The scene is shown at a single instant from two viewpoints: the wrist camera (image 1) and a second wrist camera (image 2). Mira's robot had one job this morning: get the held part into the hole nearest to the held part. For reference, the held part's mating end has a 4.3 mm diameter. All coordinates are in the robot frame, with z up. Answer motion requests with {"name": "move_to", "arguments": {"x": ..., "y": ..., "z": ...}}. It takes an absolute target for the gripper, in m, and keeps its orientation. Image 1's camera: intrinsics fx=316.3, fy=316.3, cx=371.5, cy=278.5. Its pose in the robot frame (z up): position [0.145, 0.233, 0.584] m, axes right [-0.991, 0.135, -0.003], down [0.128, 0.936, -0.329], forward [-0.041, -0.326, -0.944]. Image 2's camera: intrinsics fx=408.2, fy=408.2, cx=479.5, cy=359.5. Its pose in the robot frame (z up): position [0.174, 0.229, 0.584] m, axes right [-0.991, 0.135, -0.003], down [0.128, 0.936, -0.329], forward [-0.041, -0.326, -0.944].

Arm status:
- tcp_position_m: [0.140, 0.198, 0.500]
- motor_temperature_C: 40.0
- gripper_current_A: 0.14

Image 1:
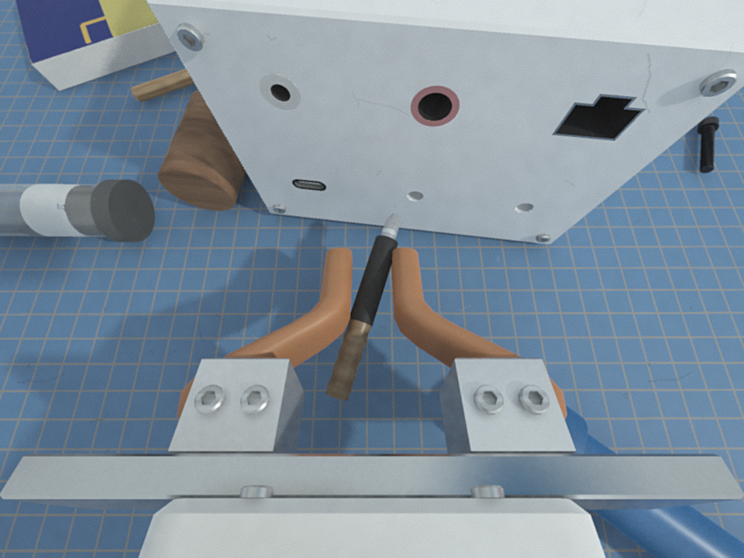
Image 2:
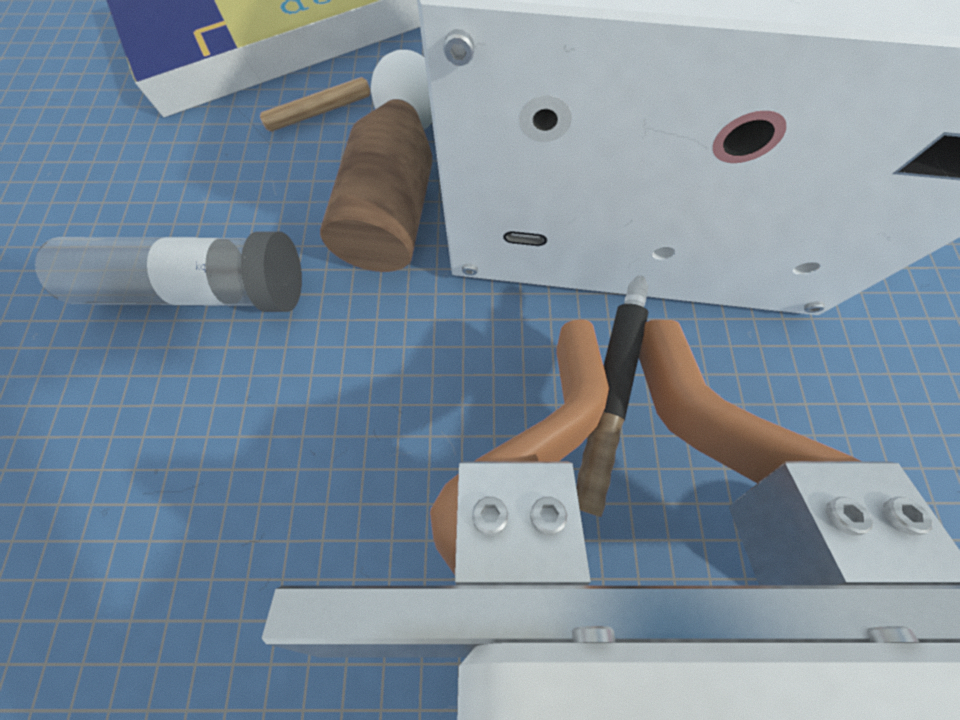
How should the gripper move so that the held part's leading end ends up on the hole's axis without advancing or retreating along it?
{"name": "move_to", "arguments": {"x": 0.135, "y": 0.199, "z": 0.500}}
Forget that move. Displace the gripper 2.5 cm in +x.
{"name": "move_to", "arguments": {"x": 0.165, "y": 0.198, "z": 0.500}}
